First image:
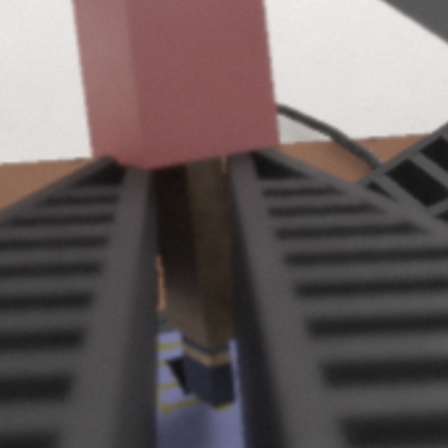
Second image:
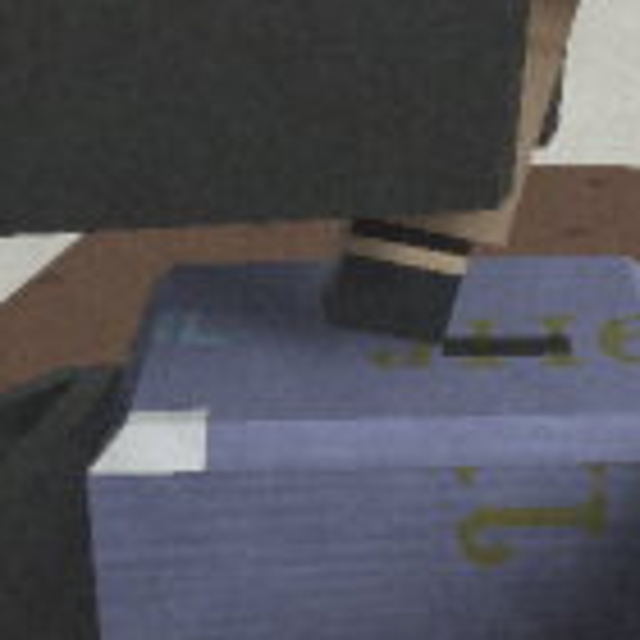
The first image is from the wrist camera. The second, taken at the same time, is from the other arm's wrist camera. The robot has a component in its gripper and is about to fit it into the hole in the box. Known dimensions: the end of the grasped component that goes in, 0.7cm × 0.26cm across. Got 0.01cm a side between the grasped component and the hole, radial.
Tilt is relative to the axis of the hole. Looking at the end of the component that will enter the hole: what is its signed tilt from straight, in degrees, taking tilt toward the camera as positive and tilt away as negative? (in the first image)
16°
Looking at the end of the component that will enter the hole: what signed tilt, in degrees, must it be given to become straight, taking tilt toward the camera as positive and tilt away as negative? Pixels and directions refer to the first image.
-16°
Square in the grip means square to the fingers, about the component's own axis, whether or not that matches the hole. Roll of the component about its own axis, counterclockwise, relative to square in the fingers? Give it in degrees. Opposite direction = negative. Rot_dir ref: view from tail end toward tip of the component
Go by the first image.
+24
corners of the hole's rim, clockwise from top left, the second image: [442, 338], [565, 335], [569, 353], [444, 356]
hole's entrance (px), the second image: [505, 345]
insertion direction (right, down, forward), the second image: [0.00, 0.93, 0.36]
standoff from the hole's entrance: 2 mm
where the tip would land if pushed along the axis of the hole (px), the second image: [380, 351]
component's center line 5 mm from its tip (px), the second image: [402, 247]
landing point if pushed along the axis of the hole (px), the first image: [212, 409]
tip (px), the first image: [211, 397]
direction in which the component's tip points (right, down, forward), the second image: [-0.28, 0.89, 0.36]
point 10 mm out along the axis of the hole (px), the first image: [181, 296]
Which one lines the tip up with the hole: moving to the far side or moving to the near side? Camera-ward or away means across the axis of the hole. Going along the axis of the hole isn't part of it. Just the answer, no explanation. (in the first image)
far side
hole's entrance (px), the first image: [187, 373]
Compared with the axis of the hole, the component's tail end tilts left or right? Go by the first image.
left
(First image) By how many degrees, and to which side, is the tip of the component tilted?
2° to the right
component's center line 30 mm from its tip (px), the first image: [178, 116]
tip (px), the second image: [380, 325]
